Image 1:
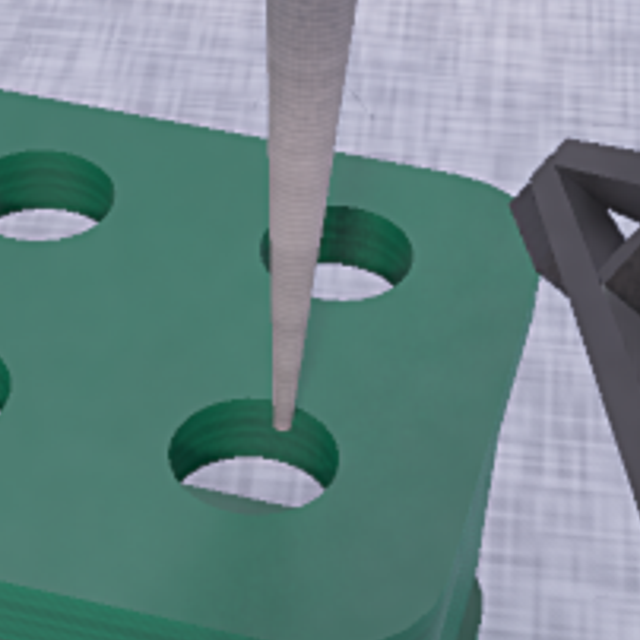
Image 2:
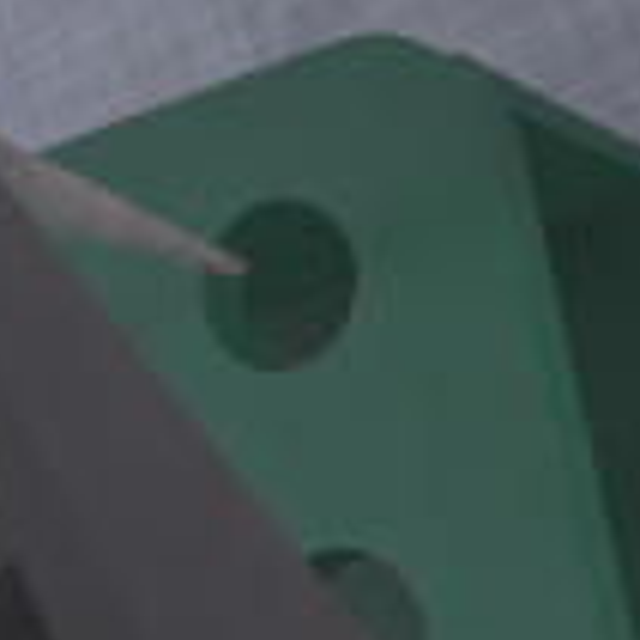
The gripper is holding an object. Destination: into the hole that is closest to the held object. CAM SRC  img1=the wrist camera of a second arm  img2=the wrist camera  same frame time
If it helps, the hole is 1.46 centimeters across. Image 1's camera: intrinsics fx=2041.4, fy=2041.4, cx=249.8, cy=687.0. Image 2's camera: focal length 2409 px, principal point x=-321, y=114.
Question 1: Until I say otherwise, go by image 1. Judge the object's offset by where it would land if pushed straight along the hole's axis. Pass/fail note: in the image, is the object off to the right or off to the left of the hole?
Off to the right
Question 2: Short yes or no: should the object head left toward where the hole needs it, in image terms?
Yes
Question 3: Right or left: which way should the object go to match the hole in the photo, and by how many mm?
Left, 2 mm
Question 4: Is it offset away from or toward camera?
Away
